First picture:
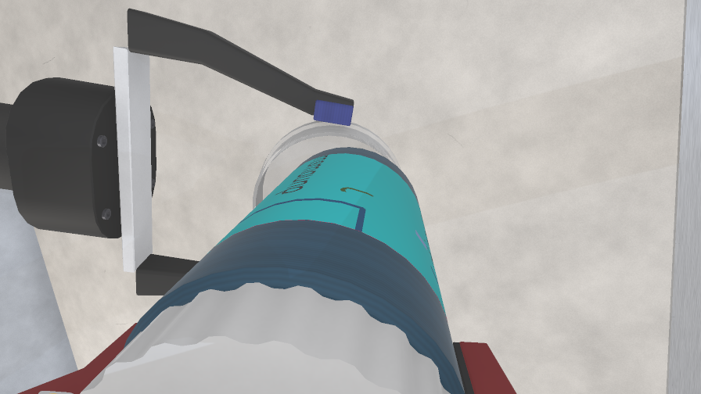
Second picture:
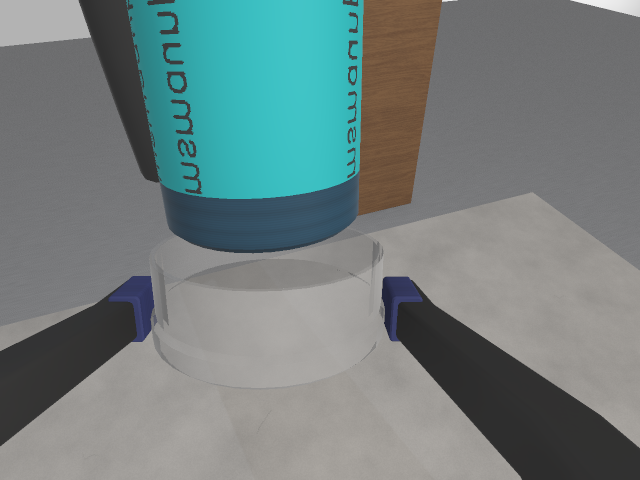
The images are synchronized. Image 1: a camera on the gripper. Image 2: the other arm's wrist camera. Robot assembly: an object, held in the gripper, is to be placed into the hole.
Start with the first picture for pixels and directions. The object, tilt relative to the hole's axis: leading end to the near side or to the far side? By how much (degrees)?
Far side, 3°

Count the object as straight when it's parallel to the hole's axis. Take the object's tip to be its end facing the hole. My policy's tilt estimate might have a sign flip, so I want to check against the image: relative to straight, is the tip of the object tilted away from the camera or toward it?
The tip is tilted away from the camera.

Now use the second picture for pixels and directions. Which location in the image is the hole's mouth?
(270, 245)

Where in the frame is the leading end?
(265, 214)

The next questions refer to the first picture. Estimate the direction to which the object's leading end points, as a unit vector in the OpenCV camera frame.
[0.10, -0.30, 0.95]

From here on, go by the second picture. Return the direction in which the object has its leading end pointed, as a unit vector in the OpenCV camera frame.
[0.02, 0.91, 0.42]

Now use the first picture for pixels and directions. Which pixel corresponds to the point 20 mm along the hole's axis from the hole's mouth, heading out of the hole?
(330, 228)

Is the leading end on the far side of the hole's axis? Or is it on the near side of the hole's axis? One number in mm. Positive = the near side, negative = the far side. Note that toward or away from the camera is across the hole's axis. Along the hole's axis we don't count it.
0.7

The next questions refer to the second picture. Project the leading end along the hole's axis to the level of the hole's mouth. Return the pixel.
(266, 238)

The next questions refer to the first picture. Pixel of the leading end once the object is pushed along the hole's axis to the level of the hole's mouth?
(348, 208)

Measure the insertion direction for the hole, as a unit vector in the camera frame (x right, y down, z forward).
[-0.03, -0.35, 0.94]

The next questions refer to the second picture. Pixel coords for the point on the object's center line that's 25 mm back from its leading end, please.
(259, 139)

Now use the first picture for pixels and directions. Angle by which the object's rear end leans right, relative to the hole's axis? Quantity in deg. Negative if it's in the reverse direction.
-7

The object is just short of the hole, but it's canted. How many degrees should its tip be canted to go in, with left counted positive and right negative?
+7°

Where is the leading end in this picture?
(348, 215)

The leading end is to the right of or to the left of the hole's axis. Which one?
Right

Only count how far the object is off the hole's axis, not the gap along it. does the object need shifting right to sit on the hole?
no

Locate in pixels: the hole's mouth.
(331, 209)

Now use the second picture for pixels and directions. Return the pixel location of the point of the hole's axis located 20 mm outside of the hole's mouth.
(268, 184)

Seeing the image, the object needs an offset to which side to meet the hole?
The right

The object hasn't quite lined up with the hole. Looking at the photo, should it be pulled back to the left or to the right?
It should be pulled back to the right.
